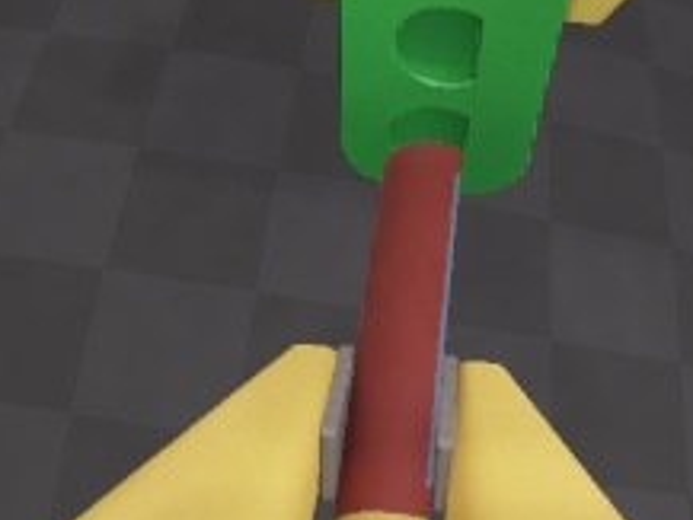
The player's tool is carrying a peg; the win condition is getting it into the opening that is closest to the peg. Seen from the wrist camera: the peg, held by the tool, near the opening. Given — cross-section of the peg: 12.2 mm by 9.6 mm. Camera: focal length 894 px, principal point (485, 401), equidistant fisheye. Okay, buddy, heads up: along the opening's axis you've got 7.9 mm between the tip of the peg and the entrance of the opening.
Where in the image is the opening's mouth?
(436, 140)
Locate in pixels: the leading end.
(431, 170)
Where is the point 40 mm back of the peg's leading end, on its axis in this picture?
(398, 468)
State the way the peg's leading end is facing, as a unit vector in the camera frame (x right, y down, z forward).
[0.06, -0.90, 0.42]
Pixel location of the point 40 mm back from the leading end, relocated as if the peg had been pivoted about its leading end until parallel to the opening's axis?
(398, 469)
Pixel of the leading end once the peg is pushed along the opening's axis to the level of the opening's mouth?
(437, 125)
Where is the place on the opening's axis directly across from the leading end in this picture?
(430, 186)
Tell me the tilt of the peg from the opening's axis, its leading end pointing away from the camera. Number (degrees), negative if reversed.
0
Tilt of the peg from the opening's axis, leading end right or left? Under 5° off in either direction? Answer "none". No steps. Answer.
none
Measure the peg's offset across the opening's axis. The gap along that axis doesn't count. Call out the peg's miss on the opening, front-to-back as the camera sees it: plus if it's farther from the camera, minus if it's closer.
-3.1 mm
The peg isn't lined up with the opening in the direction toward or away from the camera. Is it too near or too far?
Too near
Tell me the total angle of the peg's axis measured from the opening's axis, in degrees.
0°
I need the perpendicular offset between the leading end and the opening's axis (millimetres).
3.1 mm
